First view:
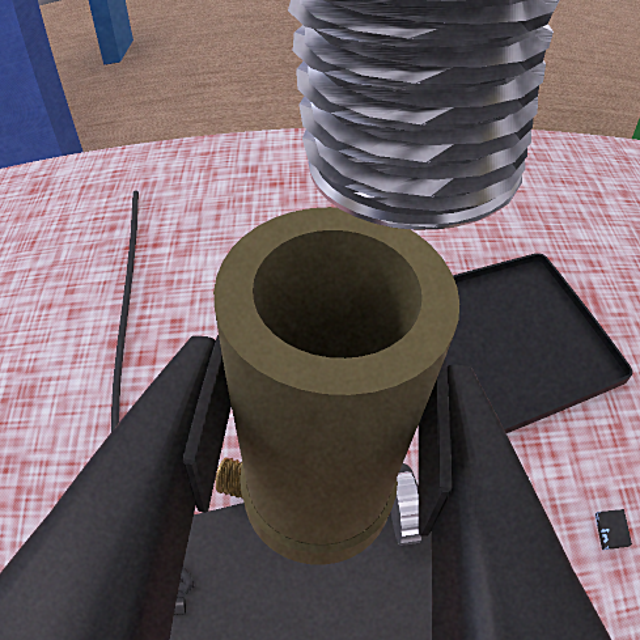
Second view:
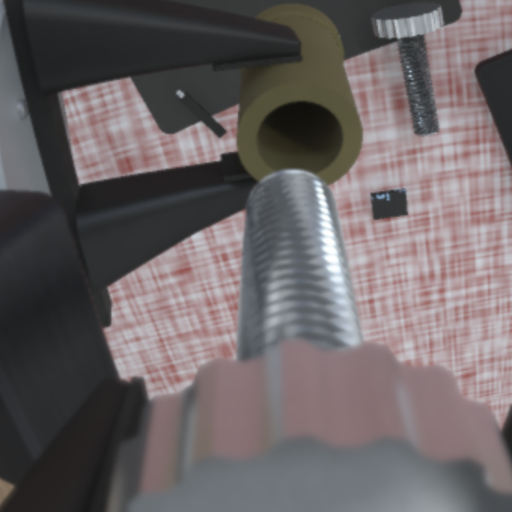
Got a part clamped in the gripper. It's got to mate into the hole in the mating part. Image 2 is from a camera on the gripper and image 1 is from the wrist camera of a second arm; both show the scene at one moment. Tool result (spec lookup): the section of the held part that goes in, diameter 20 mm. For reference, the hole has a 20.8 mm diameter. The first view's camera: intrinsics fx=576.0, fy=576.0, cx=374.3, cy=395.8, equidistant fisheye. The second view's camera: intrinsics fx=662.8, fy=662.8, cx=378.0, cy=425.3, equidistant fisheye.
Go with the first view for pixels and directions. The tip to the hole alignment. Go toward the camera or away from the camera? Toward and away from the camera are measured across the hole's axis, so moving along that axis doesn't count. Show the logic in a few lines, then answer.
The first view: tip at [415, 163], hole at [338, 288]
The second view: tip at [290, 208], hole at [299, 139]
Let g be the gap along the axis, d the offset away from the first view's camera, and s the offset to the right in the first view
s ≈ 5.9 mm
In the first view it looks 12.2 mm out along the axis: 0.66 g + 0.75 d - 0.05 s = 12.2
In the second view it looks -3.7 mm across the axis (right is positive): 0.99 d - 0.12 s = -3.7
Solving: g = 22.4 mm, d = -3.0 mm
Final answer: Away

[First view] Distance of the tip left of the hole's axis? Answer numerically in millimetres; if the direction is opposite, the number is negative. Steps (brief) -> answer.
Tip at [415, 163], hole at [338, 288]
Gap along the axis ≈ 22.2 mm
Pushed straight in, it lands at [383, 314]
Its miss has a component of 48.6 px right
Scale that way ≈ 8.3 px/mm
Offset = 48.6 / 8.3 = 5.9 mm
Final answer: -5.9

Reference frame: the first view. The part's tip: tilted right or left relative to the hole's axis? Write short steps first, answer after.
Tip at [415, 163]
10 mm back along its center line: [420, 67]
If it were straight, that would be at [436, 68]
The difference has a component of 15.8 px left
At about 12.56 px/mm, that's 15.8 / 12.56 = 1.3 mm
Its back end leans asin(1.3 / 10) = 7° that way, so its tip points right
Final answer: Right

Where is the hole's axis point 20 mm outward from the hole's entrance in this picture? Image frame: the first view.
[353, 154]

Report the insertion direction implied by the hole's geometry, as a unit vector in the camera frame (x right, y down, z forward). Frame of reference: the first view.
[-0.12, 0.51, 0.85]

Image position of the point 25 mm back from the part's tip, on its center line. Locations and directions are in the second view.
[294, 264]

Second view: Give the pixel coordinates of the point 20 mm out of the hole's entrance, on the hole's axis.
[304, 180]

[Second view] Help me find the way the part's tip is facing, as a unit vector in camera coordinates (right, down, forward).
[-0.14, -0.69, 0.71]

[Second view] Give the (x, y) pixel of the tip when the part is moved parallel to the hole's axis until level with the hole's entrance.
[287, 161]
